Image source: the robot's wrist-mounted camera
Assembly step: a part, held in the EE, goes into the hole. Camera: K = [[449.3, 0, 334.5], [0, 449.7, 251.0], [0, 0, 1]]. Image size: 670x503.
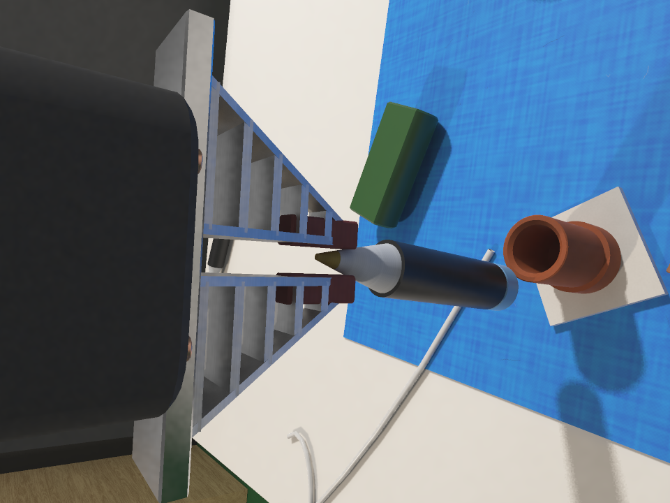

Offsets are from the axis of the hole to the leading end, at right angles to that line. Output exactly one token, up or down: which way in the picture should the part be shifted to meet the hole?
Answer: up
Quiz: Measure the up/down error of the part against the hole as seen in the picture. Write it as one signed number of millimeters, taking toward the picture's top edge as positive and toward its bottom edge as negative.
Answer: -16.8 mm
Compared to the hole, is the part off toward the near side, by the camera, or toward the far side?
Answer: Toward the far side, 9.4 mm.
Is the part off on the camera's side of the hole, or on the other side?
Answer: the other side
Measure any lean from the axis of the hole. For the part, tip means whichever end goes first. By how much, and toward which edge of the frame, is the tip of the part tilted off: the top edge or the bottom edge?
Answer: 2° toward the bottom edge
